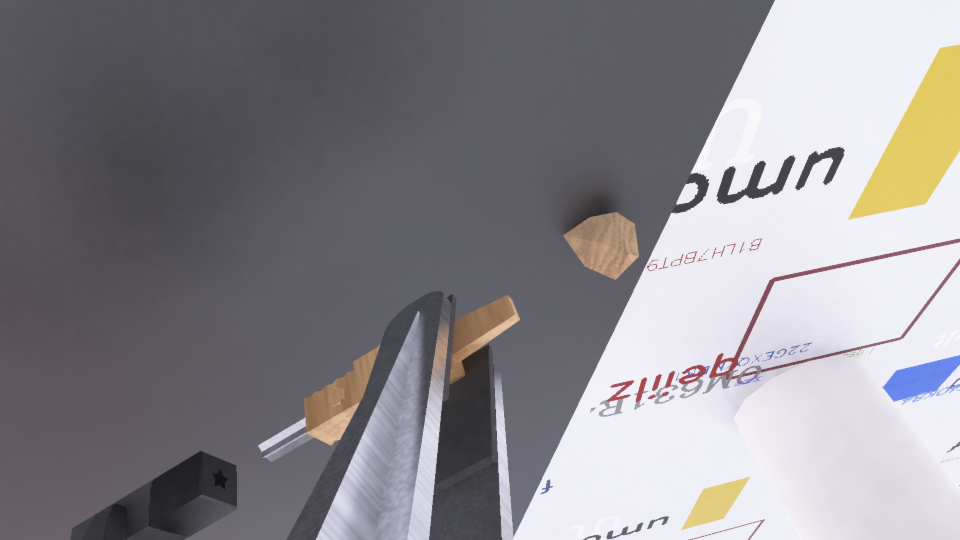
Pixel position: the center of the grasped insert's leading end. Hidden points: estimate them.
(265, 452)
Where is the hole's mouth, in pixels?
(220, 479)
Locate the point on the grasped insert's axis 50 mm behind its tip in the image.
(464, 335)
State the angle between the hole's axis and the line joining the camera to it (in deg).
52 deg
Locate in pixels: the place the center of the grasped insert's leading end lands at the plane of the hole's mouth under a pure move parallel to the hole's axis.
(209, 485)
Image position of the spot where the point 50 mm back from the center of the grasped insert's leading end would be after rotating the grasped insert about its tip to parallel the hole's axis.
(465, 335)
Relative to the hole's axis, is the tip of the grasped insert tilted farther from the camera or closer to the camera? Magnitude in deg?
0 deg
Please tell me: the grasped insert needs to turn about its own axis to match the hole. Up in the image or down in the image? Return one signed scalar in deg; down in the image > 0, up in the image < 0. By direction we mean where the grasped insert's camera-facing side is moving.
0
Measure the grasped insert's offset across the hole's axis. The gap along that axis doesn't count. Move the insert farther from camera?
Yes
